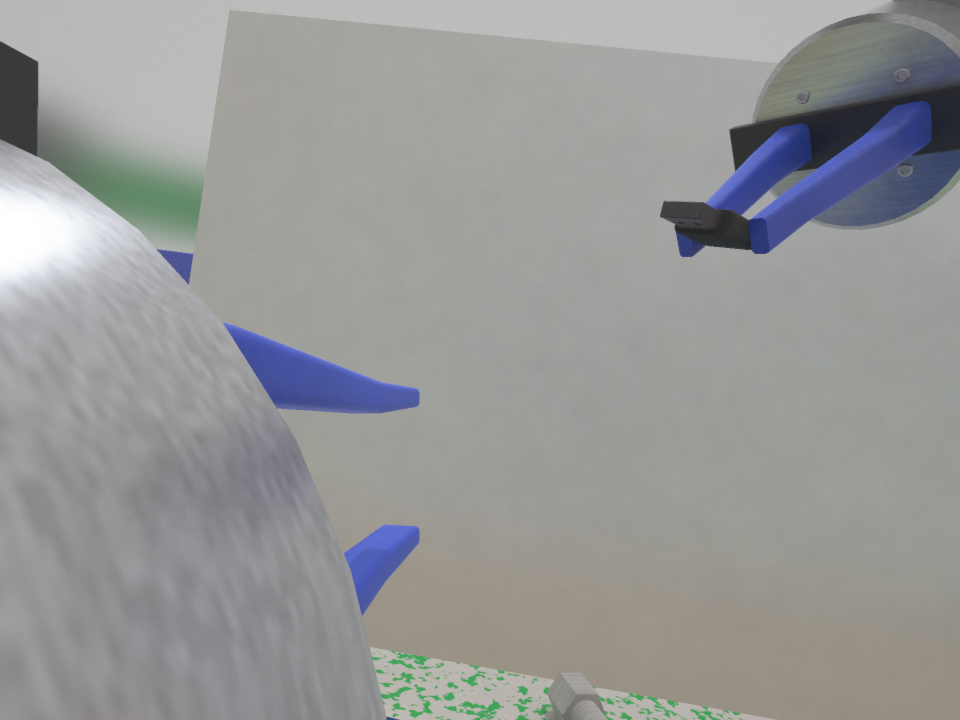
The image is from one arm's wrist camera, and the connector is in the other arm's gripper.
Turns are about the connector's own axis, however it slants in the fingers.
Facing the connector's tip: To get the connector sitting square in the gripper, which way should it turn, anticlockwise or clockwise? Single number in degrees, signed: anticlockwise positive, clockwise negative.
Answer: 8
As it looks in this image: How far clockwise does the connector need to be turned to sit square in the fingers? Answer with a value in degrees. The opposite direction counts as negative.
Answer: -8
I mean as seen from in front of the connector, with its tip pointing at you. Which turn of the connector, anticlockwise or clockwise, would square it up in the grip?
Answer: Anticlockwise
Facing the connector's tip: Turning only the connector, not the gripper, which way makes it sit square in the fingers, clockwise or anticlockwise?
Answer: Anticlockwise
